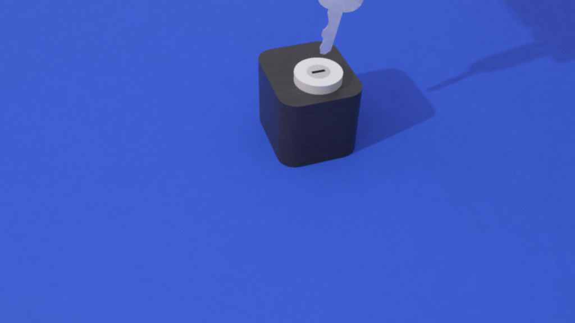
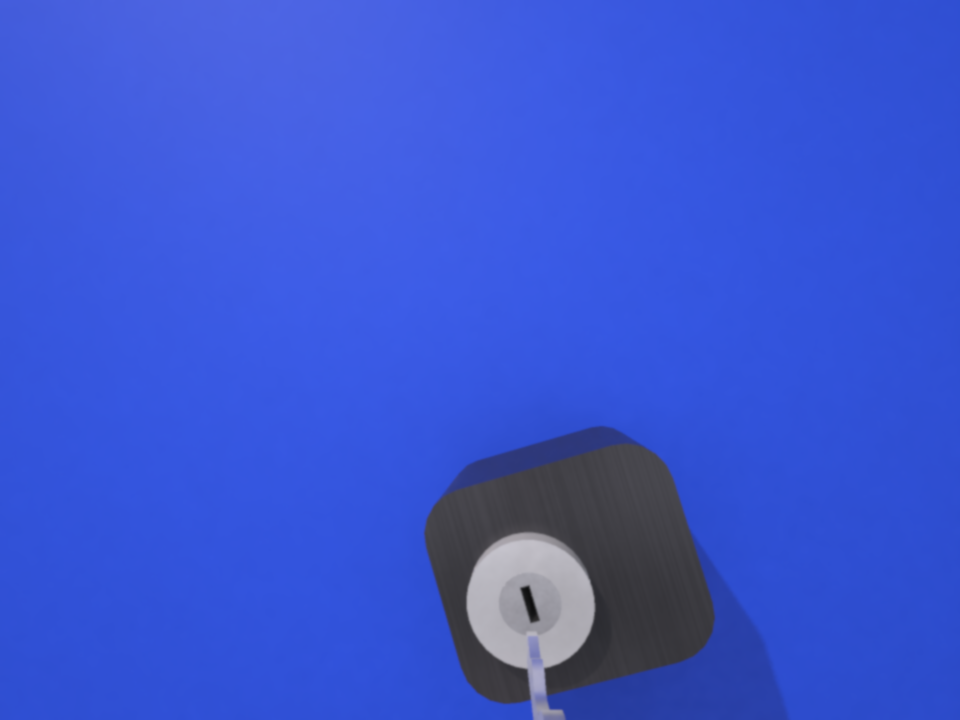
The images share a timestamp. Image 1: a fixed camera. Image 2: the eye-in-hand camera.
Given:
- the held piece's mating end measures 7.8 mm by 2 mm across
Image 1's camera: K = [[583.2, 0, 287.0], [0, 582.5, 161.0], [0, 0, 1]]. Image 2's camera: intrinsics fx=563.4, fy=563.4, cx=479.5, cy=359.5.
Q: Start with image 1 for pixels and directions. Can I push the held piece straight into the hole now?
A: No. Swing the held piece's back end 12° to the left and 7° toward the viewer, pivoting on its leading end. Turn it 17° anticlockwise, as seen from its back end. Shift the held piece 2 mm to the left and 1 mm toward the viewer. Then push it straight in.
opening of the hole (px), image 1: [318, 71]
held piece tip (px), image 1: [322, 53]
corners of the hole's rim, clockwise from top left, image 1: [311, 71], [324, 69], [325, 71], [312, 73]
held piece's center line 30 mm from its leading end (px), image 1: [337, 3]
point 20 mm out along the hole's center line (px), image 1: [320, 41]
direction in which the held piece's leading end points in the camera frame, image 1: [-0.23, 0.77, 0.60]
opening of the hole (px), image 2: [529, 604]
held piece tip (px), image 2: [531, 636]
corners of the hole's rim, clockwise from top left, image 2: [519, 587], [529, 584], [540, 620], [530, 623]
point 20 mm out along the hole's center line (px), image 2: [529, 647]
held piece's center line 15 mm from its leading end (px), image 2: [539, 694]
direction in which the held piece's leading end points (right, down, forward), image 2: [0.00, -0.19, 0.98]
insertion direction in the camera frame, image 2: [0.09, 0.03, 1.00]
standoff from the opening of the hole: 12 mm
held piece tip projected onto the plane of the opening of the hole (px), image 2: [531, 611]
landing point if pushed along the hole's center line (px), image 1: [321, 71]
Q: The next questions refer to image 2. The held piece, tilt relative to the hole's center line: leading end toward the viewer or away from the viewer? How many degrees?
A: toward, 12°
